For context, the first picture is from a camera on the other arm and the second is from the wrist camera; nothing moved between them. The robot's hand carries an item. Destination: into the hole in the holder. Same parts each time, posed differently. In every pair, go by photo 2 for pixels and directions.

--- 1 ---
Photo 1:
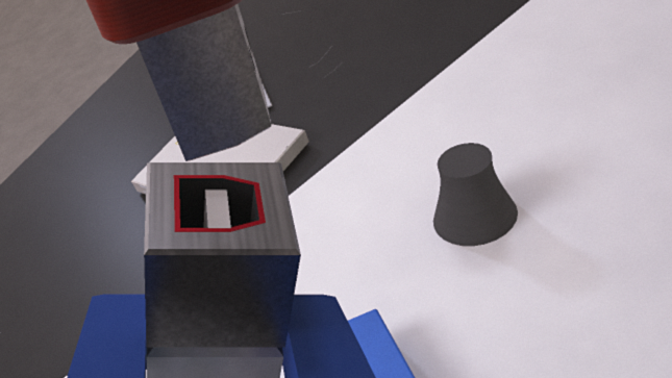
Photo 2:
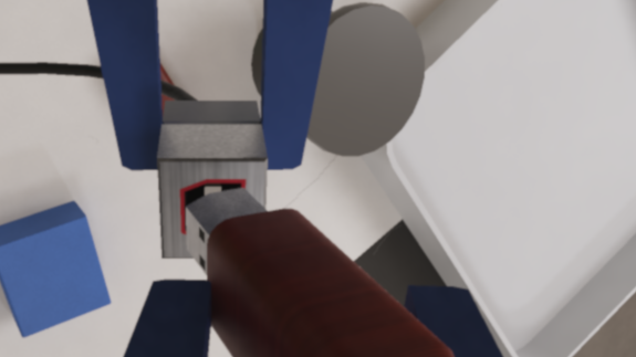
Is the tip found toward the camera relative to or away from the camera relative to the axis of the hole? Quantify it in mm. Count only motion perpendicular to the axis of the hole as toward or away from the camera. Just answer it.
Toward, 4.1 mm
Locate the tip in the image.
(214, 222)
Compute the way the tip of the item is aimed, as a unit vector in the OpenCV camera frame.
[-0.40, -0.45, 0.80]
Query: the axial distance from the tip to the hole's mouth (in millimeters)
11.2 mm

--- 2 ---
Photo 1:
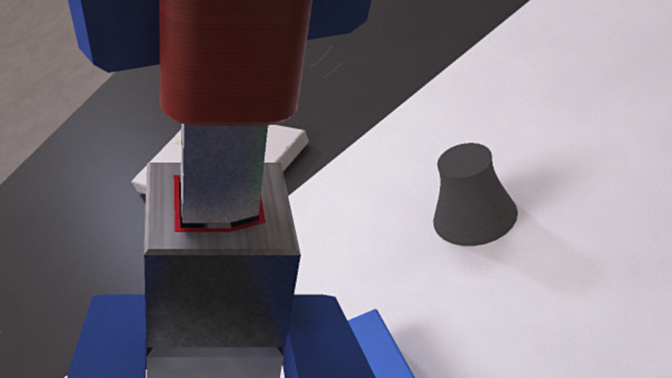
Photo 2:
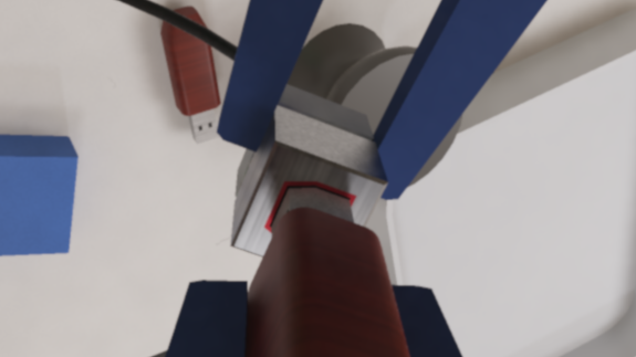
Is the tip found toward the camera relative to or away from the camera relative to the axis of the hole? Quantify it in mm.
Toward, 0.1 mm
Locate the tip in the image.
(308, 217)
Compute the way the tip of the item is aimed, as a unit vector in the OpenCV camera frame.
[0.02, -0.50, 0.86]
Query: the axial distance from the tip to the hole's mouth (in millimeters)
0.4 mm

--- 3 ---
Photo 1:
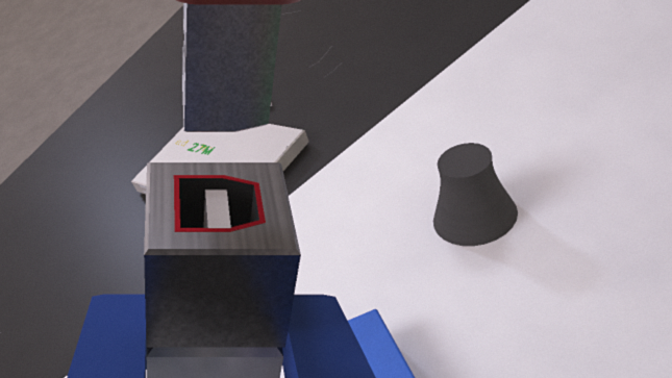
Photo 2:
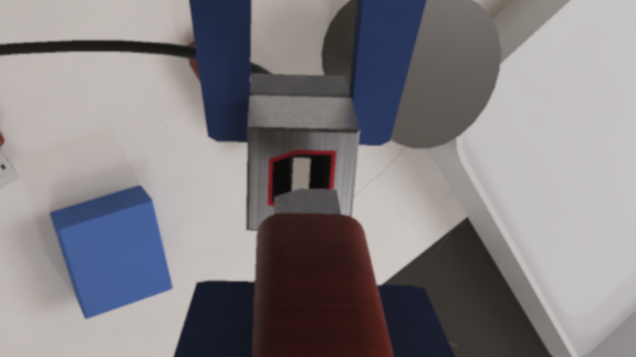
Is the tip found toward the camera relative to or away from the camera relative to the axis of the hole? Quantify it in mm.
0.0 mm
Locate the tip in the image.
(303, 218)
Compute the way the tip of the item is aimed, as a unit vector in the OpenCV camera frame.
[0.02, -0.49, 0.87]
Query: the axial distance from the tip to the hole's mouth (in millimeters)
10.2 mm
